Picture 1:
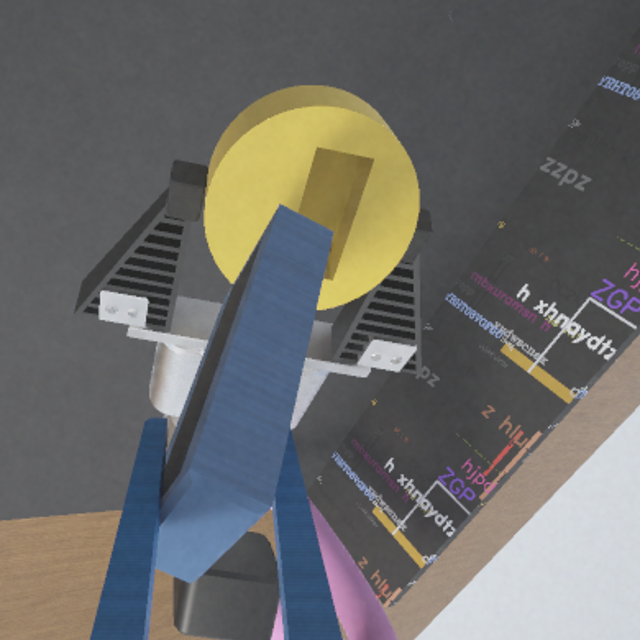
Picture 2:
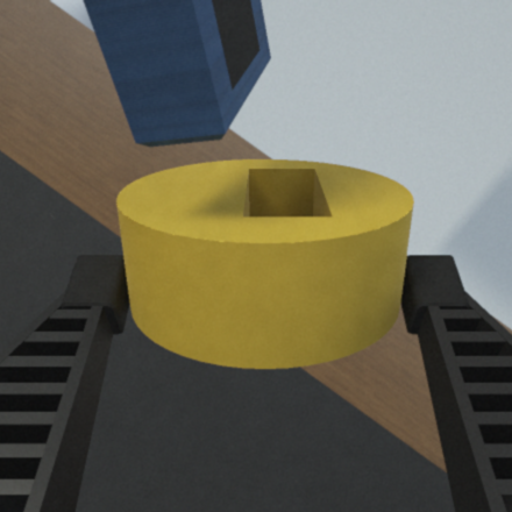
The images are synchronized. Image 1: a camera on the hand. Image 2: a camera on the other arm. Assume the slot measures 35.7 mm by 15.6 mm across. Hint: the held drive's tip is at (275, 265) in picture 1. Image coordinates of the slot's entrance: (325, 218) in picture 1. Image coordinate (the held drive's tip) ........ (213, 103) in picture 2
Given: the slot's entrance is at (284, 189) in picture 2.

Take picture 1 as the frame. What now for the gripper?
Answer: Tilt the held drive's rear end 15.3° to the right and 6.1° toward the viewer, pivoting on its leading end. Roll it 12.8° anticlockwise, as seen from its rear end. Shift the held drive 15 mm to the right and 2 mm toward the viewer. Then slide it straight in.
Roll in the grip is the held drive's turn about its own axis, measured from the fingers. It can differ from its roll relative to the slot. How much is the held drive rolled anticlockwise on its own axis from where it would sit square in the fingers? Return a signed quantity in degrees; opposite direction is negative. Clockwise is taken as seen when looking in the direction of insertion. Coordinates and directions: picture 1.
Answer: -22.7
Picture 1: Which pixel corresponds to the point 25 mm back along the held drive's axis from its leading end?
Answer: (256, 328)
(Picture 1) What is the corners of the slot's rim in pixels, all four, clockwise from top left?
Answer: (316, 146), (374, 158), (333, 280), (281, 270)
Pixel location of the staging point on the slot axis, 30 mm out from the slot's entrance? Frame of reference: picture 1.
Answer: (340, 267)
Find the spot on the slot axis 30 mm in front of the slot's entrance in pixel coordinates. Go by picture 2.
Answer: (287, 23)
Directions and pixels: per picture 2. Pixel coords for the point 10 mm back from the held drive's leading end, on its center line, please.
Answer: (198, 42)
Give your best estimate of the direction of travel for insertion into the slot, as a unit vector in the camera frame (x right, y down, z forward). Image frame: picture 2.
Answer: [0.00, 0.89, 0.45]
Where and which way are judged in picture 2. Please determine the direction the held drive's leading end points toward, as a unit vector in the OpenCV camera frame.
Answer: [0.19, 0.76, 0.62]
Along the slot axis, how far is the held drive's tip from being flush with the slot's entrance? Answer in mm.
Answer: 17 mm
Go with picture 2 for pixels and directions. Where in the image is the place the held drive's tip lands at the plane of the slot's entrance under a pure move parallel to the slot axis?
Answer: (217, 201)
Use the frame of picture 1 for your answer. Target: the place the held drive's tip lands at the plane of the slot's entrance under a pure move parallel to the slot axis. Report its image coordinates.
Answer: (272, 237)
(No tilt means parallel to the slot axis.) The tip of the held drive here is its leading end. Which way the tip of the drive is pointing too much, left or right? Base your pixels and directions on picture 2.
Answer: It points too much to the right.
